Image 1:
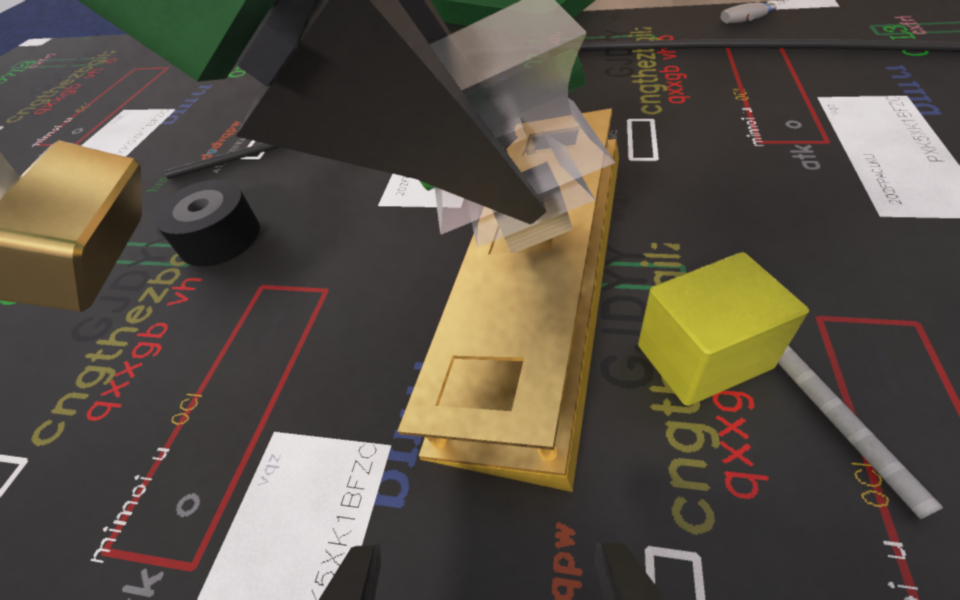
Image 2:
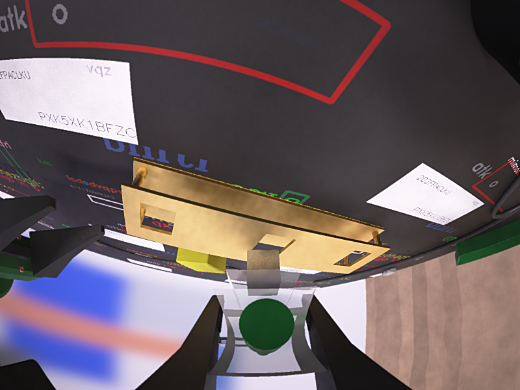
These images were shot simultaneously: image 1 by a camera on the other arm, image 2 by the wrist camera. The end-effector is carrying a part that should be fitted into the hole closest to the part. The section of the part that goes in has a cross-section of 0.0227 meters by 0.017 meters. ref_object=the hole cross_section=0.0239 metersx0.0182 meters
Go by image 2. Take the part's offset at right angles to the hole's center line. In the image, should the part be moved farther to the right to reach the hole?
Yes
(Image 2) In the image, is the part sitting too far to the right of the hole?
No
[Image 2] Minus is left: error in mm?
-5.7 mm
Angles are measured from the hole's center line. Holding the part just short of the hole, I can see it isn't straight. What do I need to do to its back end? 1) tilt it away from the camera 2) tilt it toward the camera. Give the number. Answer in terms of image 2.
1
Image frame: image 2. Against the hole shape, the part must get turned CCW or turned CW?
CW
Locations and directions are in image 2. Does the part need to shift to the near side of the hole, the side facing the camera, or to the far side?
near
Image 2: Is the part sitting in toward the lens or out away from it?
out
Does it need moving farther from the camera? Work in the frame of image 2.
No.
